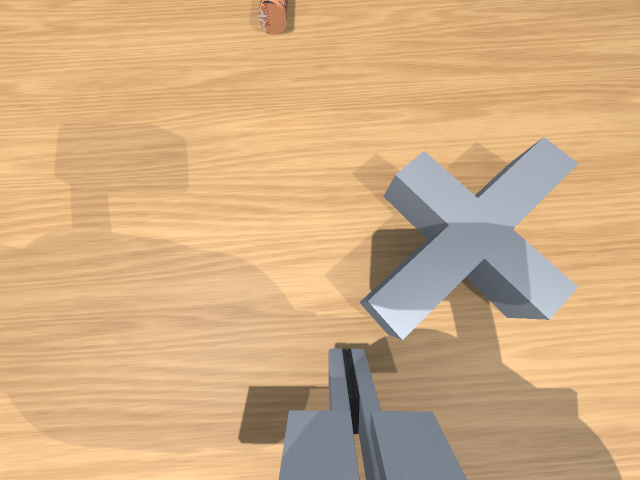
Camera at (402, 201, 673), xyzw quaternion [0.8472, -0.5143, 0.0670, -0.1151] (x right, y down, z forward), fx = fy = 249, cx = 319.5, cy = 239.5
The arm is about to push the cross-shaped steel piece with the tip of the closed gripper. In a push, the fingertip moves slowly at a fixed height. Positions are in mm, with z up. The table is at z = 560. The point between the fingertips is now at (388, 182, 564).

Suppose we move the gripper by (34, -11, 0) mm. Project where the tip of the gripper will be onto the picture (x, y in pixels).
(403, 299)

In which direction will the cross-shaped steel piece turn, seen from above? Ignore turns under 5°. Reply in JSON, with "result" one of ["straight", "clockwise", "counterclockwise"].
{"result": "straight"}
